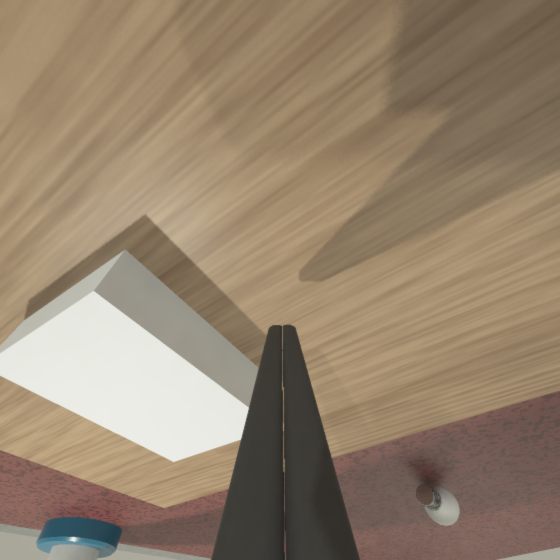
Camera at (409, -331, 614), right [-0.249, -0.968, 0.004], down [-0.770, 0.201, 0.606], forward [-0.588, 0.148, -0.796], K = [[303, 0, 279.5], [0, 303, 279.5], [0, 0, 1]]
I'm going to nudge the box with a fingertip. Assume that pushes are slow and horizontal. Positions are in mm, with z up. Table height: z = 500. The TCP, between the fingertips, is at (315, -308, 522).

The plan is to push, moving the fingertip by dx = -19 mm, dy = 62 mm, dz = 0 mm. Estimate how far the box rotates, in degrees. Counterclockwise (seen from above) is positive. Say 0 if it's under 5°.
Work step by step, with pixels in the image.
The push goes from (282, 328) to (172, 376).
In the image, it goes mostly left.
The center of mass is at (154, 376). Projected to the push's height, it's at (149, 388).
The push's line passes through the center of mass.
Pushing left, through the center of mass, slides it with almost no turn.
Answer: 0

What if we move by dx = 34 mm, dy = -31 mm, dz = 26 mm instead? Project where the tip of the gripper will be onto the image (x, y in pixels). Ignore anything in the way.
(359, 296)

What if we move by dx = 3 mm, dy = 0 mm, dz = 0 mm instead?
(280, 323)

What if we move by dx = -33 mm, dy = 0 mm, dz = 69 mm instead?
(309, 556)

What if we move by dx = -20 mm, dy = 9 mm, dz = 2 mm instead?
(273, 364)
